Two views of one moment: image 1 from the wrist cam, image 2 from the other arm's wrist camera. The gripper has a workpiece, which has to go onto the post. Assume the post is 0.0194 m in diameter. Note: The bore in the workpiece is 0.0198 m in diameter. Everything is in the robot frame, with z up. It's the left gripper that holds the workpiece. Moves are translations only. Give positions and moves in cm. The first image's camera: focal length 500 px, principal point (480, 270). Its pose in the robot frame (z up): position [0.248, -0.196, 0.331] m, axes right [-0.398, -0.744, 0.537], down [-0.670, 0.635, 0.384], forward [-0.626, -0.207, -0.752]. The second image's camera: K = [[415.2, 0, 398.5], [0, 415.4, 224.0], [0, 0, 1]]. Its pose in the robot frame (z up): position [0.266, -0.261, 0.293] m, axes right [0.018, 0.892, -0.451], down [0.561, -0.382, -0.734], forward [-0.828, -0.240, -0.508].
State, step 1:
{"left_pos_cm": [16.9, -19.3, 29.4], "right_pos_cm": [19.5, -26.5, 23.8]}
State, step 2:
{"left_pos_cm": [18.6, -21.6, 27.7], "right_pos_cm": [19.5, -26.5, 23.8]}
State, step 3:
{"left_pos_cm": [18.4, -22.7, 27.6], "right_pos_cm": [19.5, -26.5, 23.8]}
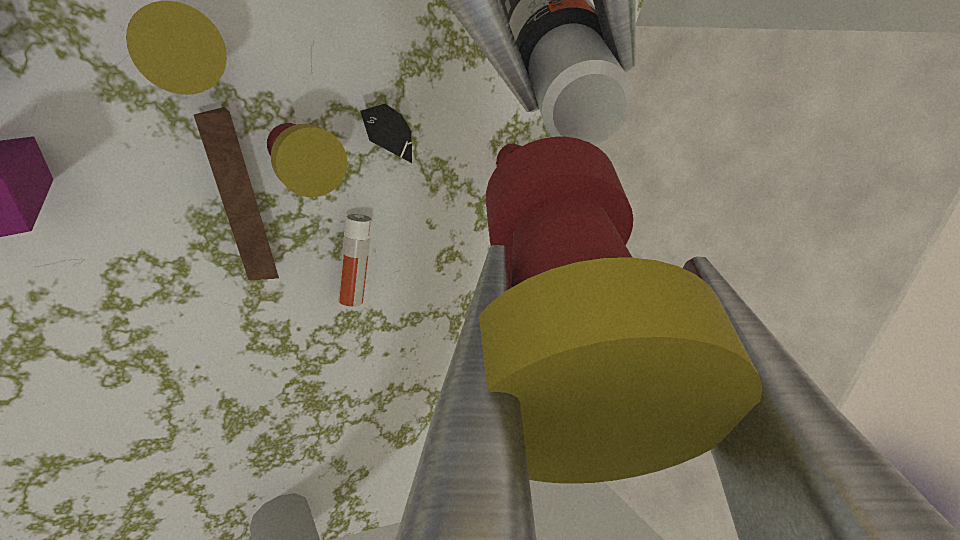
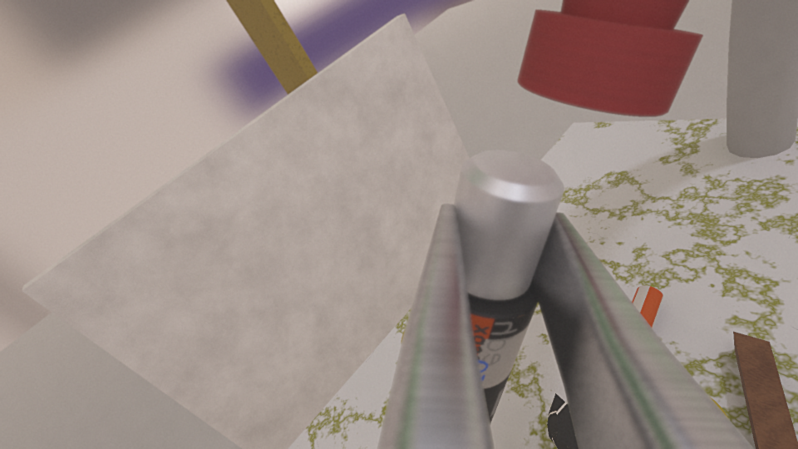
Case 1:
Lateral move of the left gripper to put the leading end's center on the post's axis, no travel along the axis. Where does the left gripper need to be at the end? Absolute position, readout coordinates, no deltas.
[19.2, -23.8, 28.3]

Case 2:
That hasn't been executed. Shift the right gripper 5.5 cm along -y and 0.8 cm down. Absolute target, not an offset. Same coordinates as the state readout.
[19.5, -32.0, 23.0]
